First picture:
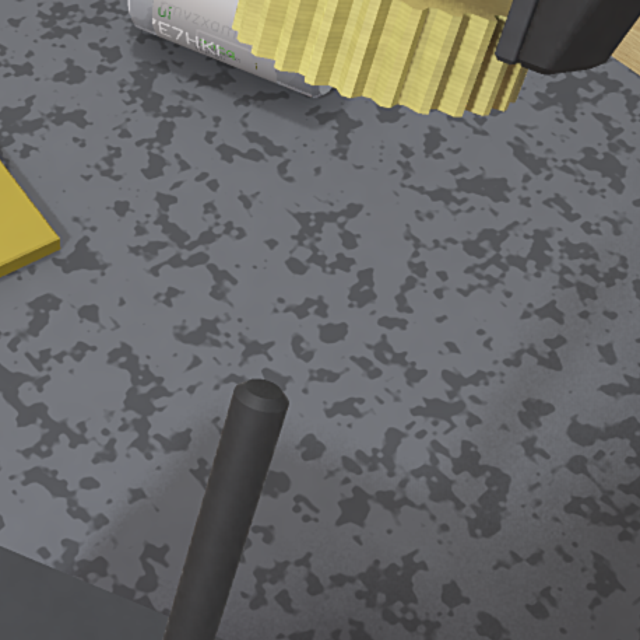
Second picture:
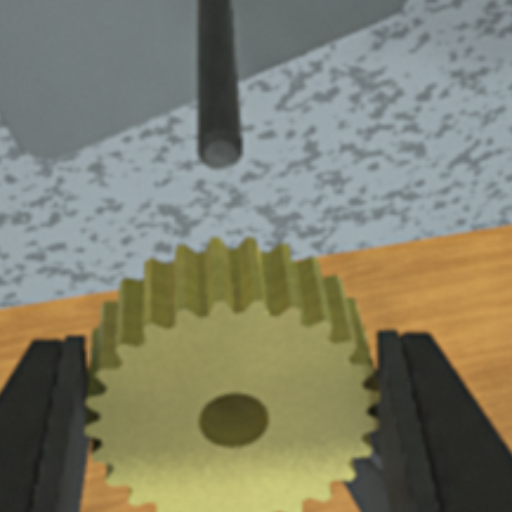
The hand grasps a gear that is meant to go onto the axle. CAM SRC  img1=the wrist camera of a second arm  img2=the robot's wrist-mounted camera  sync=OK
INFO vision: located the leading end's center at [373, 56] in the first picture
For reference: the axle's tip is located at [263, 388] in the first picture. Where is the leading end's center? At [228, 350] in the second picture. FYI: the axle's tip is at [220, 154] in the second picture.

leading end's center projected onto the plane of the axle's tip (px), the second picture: [220, 143]
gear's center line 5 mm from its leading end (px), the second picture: [231, 386]

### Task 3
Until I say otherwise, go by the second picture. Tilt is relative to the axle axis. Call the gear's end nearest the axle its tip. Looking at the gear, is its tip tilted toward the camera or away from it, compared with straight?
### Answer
toward

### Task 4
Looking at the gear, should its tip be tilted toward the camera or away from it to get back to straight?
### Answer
away
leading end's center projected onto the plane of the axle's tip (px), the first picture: [273, 385]
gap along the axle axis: 41.1 mm
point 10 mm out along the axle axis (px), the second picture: [221, 194]

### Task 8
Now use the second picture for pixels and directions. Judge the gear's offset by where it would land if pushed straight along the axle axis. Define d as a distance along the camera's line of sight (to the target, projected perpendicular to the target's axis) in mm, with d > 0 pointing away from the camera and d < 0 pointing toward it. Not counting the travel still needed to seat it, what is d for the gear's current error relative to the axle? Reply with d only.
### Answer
-1.8
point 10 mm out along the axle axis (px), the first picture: [285, 317]
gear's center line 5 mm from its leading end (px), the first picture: [388, 9]
